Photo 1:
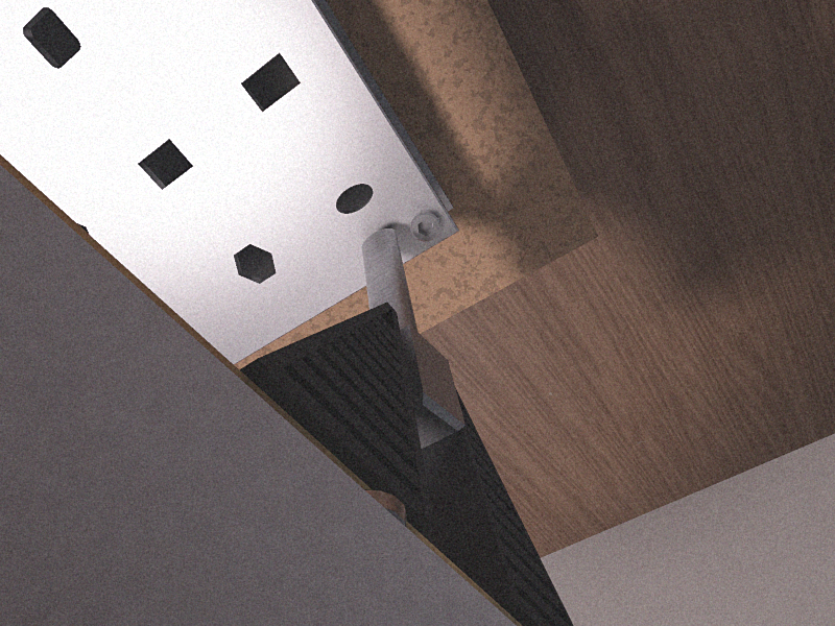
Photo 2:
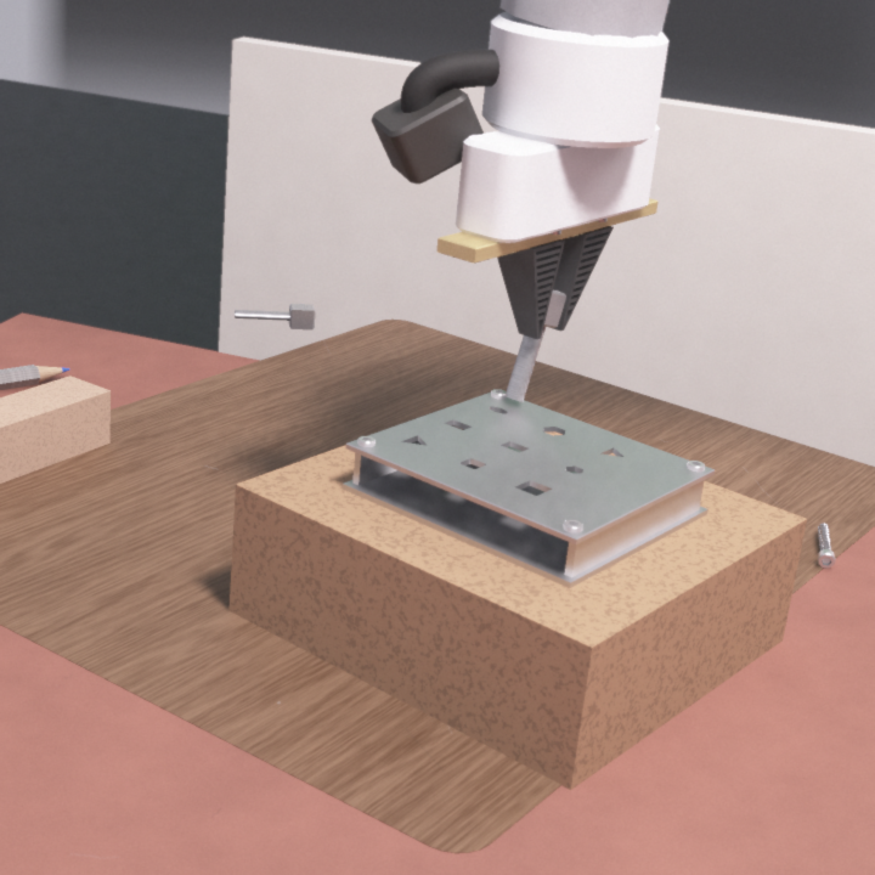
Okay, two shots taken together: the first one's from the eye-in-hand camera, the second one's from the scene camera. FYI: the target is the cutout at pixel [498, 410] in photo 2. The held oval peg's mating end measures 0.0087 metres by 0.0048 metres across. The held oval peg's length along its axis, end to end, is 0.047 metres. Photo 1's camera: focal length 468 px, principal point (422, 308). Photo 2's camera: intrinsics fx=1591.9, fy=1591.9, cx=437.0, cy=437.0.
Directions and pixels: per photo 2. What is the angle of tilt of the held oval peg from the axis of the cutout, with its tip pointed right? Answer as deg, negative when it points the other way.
-10.2
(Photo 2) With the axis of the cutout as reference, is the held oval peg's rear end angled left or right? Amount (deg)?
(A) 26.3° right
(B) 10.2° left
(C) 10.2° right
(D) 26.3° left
C
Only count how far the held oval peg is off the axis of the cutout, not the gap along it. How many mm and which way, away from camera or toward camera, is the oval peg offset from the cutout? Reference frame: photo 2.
8 mm away from the camera.
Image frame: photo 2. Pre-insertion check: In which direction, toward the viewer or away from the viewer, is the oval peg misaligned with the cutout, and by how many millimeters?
Away from the viewer, 8 mm
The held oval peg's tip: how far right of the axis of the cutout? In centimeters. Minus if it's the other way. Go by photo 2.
0.6
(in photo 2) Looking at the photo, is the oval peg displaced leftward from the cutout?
No
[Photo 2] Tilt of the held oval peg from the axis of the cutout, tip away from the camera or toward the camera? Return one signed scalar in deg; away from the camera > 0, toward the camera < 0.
-13.9
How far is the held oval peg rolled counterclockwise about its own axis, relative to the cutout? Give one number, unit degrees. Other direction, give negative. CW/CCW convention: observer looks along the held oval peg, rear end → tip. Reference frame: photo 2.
1.7
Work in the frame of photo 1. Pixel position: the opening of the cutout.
(354, 199)
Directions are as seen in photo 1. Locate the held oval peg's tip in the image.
(378, 240)
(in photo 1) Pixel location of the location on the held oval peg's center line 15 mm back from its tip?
(386, 286)
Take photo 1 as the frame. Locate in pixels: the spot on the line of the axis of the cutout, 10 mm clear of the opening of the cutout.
(348, 214)
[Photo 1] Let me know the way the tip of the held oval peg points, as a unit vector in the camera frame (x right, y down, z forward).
[-0.17, -0.70, 0.70]
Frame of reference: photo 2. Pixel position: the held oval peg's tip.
(514, 398)
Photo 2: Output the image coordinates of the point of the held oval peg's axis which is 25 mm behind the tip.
(531, 341)
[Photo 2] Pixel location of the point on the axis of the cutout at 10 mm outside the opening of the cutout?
(501, 387)
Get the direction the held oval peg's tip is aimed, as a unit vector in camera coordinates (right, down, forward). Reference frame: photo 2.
[-0.29, 0.95, 0.14]
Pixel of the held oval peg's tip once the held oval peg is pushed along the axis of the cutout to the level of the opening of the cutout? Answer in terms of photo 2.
(513, 405)
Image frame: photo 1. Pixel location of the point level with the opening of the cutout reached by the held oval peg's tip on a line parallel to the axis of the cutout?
(379, 236)
